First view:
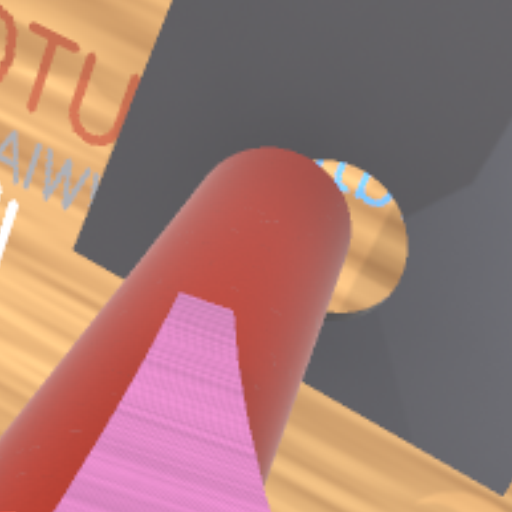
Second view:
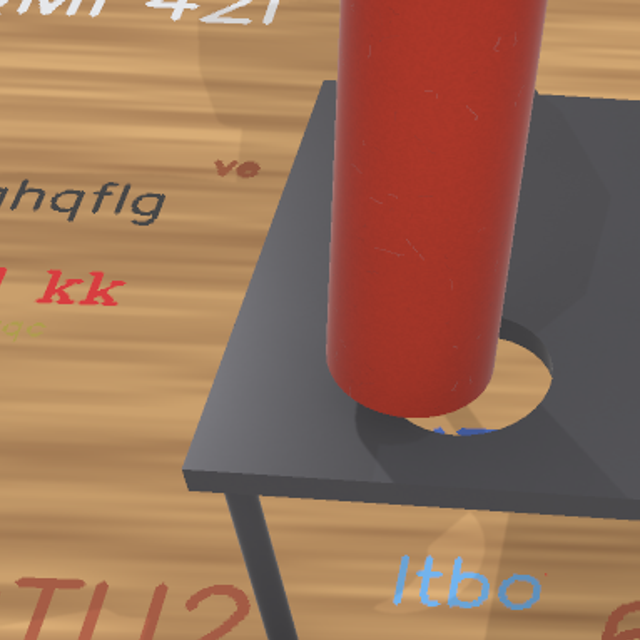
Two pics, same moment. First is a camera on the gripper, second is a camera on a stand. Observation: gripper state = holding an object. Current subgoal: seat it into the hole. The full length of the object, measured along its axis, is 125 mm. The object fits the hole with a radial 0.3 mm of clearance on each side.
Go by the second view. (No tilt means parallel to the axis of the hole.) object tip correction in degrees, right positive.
10

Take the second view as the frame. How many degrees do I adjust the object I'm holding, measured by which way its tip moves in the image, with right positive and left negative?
10°

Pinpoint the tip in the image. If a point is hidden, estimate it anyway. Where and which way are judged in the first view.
(272, 223)

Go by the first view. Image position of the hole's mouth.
(326, 242)

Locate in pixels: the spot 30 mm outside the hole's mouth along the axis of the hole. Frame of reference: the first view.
(267, 290)

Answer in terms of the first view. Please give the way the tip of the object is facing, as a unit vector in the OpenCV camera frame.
[0.19, -0.37, 0.91]

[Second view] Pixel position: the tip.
(410, 364)

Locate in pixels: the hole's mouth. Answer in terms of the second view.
(468, 372)

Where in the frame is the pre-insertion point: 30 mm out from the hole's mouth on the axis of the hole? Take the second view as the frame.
(451, 232)

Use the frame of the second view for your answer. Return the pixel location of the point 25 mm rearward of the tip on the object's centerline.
(421, 250)

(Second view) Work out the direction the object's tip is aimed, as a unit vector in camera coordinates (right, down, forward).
[-0.21, 0.65, 0.73]

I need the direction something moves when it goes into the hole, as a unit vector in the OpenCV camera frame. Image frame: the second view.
[-0.04, 0.66, 0.75]

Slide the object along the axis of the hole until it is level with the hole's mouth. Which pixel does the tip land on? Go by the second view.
(411, 373)

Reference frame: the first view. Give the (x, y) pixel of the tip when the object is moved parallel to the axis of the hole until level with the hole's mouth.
(276, 221)

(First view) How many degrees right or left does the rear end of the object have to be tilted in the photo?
9° left.

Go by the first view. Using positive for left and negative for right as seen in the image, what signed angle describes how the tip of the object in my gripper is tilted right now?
9°

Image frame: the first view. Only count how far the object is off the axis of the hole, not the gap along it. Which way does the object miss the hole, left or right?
left

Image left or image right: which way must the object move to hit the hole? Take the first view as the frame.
Image right
